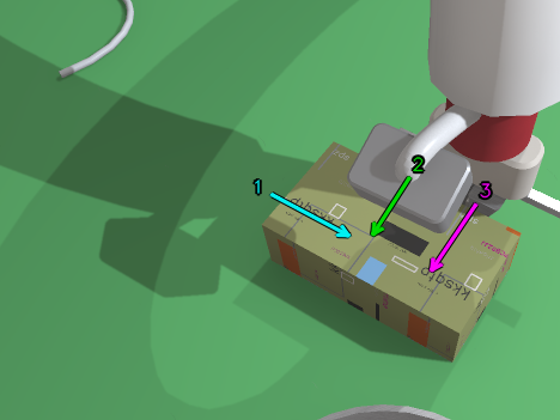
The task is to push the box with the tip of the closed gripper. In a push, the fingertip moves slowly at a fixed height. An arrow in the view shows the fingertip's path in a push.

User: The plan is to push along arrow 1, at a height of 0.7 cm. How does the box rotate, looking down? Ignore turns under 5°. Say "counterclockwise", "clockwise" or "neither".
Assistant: neither
